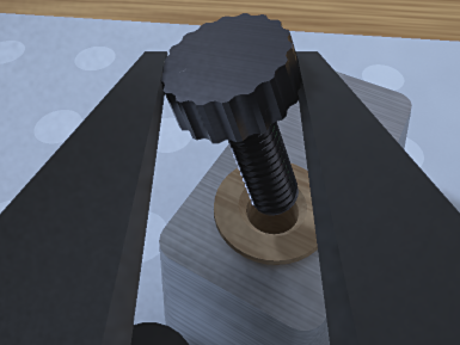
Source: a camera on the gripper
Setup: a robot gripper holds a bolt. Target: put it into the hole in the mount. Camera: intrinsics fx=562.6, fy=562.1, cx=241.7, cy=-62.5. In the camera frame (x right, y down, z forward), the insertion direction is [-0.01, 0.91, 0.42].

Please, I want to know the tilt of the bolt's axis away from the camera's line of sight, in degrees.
41
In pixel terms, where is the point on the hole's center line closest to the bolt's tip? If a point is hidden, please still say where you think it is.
(273, 181)
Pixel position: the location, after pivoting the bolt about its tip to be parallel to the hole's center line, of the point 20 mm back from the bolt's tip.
(278, 131)
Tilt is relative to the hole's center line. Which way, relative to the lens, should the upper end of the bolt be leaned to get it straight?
Away from the lens
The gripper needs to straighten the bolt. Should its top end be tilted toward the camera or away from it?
away
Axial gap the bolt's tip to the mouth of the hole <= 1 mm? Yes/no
no
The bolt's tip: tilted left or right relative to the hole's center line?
right
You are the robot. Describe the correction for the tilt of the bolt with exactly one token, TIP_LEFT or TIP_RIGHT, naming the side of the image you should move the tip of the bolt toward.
TIP_LEFT
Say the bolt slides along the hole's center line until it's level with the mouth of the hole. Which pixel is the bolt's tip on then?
(274, 219)
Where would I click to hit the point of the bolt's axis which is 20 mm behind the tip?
(253, 134)
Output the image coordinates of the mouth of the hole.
(272, 205)
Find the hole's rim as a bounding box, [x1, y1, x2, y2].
[246, 183, 299, 228]
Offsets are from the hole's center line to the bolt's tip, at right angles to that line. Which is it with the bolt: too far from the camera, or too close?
Too close to the camera, 4.0 mm.
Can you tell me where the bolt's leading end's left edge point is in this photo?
(252, 197)
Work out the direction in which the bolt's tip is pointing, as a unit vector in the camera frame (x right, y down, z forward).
[0.27, 0.87, 0.42]
